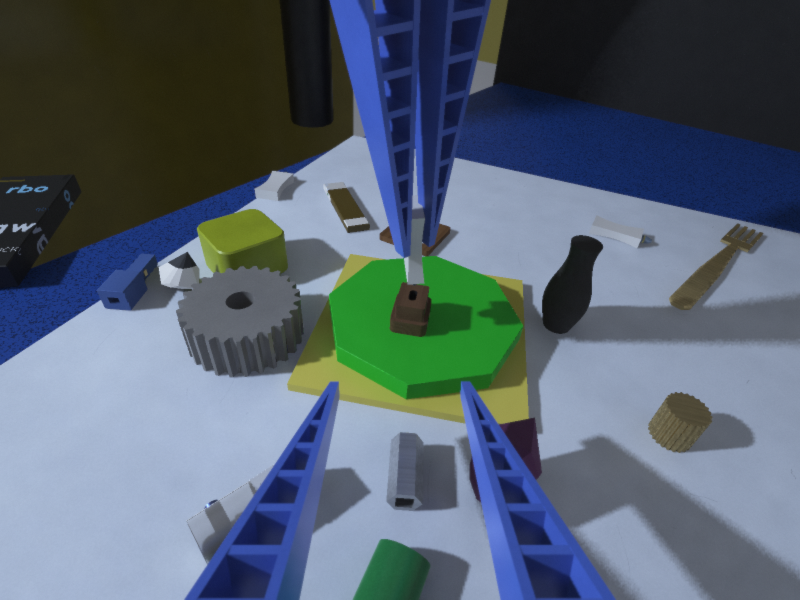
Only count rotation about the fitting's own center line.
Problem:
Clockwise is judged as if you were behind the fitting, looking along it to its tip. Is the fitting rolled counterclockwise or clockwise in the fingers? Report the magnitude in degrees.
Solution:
31° clockwise
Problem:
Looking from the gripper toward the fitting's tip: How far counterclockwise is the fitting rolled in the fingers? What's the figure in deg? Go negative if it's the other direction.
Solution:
-31
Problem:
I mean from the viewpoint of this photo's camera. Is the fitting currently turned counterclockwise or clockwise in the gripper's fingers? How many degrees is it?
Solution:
31° clockwise
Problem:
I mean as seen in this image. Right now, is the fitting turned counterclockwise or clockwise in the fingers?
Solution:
Clockwise
